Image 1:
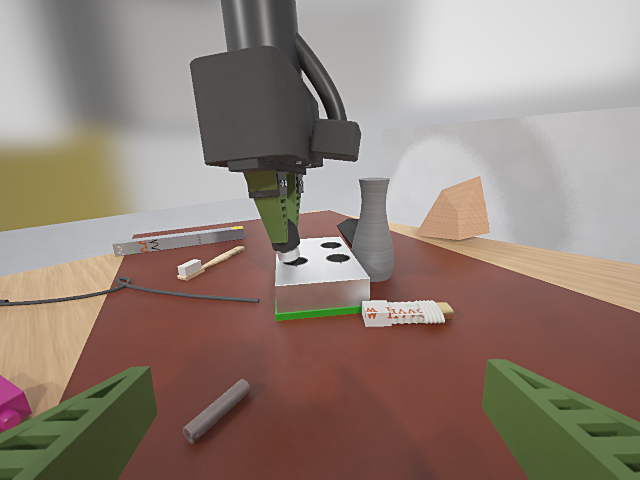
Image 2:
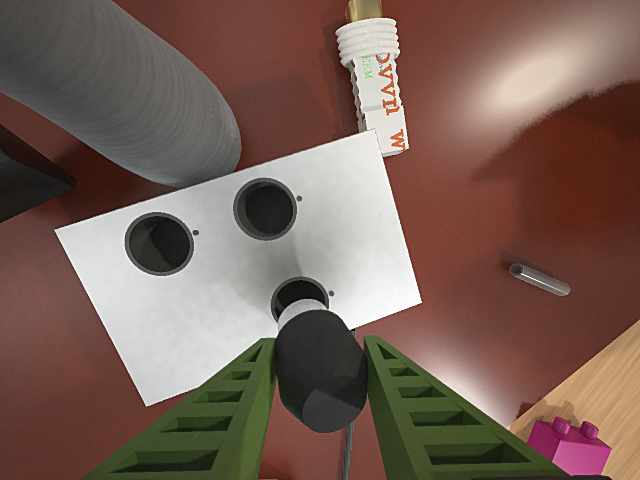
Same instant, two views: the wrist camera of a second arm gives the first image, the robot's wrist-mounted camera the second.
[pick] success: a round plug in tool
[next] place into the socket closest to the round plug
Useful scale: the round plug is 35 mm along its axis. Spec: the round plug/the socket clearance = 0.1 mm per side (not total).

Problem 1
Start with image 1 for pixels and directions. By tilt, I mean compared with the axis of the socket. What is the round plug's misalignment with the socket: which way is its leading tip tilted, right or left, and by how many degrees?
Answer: Right, 9 degrees
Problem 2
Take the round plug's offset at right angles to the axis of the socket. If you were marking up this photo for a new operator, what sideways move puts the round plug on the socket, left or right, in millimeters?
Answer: Right, 4.6 mm
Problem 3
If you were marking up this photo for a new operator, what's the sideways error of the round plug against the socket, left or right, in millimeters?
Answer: Left, 4.6 mm
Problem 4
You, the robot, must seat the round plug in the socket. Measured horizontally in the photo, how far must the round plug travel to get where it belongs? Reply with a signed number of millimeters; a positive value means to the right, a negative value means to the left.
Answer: +4.6 mm
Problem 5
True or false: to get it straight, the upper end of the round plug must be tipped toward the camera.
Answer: False
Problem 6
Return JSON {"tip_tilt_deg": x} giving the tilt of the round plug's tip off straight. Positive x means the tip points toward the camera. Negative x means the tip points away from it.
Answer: {"tip_tilt_deg": -8}
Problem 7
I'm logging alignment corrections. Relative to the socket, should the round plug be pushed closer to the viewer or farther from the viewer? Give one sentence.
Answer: It should be pushed closer to the viewer.
